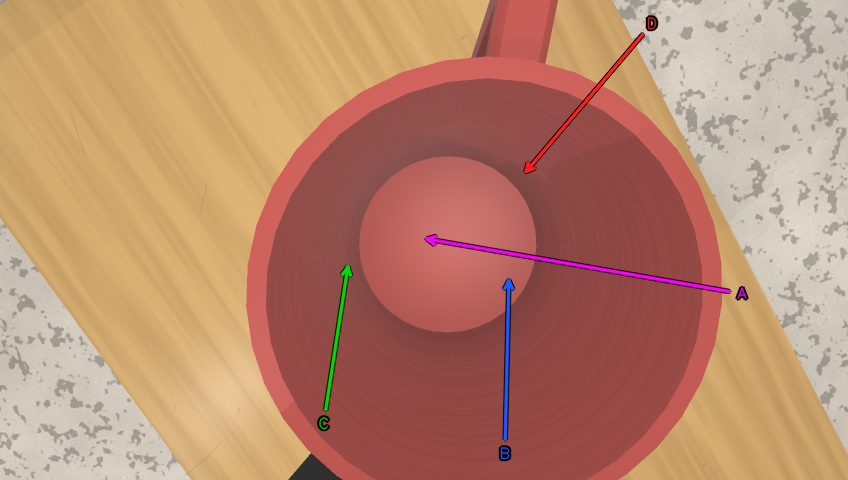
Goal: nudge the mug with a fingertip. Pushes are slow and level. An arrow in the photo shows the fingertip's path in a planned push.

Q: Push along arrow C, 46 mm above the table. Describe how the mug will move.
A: It slides, and turns clockwise by about 15° (seen from above).
